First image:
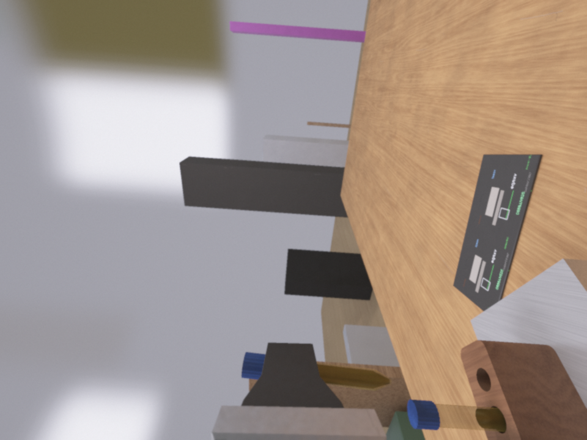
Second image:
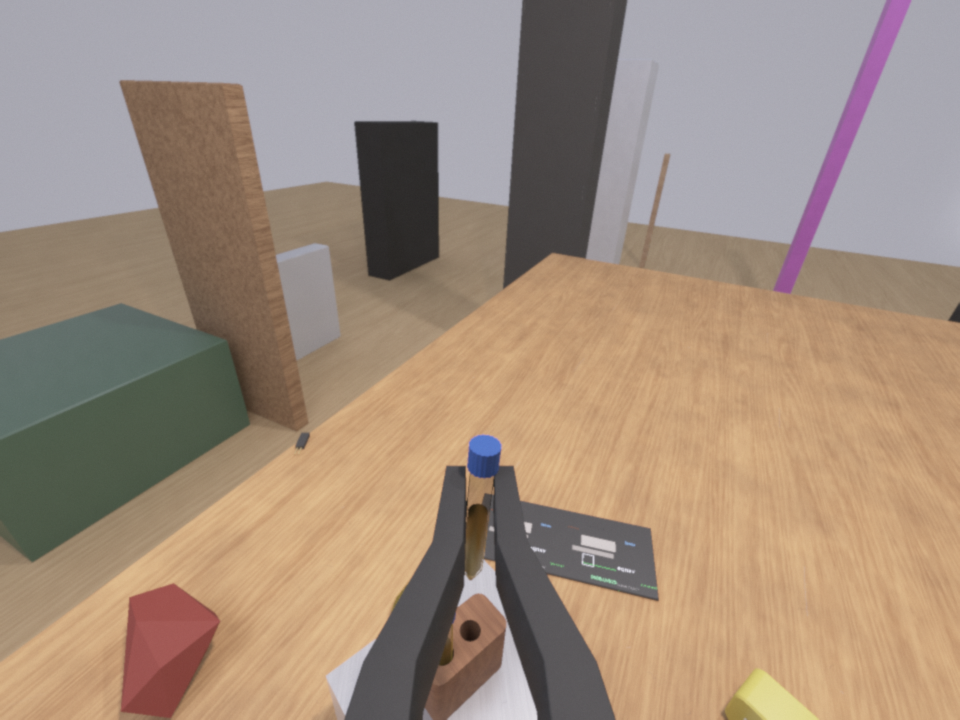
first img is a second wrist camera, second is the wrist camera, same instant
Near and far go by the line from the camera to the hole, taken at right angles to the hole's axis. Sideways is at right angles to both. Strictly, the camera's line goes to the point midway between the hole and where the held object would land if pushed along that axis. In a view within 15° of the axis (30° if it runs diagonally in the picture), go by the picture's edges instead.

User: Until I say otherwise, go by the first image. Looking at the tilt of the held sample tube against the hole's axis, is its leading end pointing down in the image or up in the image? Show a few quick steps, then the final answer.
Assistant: Leading end at [390, 381]
50 mm back along its center line: [284, 369]
If it were straight, that would be at [283, 374]
The difference has a component of 5.1 px up in the image
At about 2.46 px/mm, that's 5.1 / 2.46 = 2.1 mm
Its tail end leans asin(2.1 / 50) = 2° that way, so its leading end points down in the image
Answer: Down
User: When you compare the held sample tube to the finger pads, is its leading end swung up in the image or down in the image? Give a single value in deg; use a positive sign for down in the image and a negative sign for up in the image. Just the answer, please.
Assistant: 5
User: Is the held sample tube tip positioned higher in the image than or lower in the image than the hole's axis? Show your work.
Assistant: Leading end at [390, 381], hole at [483, 379]
Gap along the axis ≈ 47.1 mm
Pushed straight in, it lands at [491, 388]
Its miss has a component of 8.7 px down in the image
Scale that way ≈ 2.52 px/mm
Offset = 8.7 / 2.52 = 3.5 mm
Answer: Lower
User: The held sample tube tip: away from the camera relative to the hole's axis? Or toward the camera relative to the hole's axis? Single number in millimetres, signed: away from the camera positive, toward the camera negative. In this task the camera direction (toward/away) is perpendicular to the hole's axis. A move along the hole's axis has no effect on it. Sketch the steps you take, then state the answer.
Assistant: The first image: leading end at [390, 381], hole at [483, 379]
The second image: leading end at [470, 578], hole at [470, 630]
Let g be the gap along the axis, d the offset away from the first image's camera, and s the offset downward in the first image
s ≈ 3.5 mm
In the first image it looks 37.0 mm out along the axis: 0.83 g + 0.55 d - 0.01 s = 37.0
In the second image it looks -0.9 mm across the axis (right is positive): -0.51 d - 0.86 s = -0.9
Solving: g = 47.4 mm, d = -4.1 mm
Answer: -4.1
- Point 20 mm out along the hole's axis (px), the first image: [442, 376]
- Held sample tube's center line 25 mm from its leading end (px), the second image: [475, 536]
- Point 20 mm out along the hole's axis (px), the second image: [471, 605]
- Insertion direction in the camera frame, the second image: [-0.04, 0.87, 0.50]
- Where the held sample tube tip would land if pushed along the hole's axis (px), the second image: [467, 642]
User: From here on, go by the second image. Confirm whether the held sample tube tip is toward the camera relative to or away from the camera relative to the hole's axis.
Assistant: Toward
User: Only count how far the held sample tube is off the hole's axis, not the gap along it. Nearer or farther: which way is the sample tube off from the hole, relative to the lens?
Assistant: Nearer
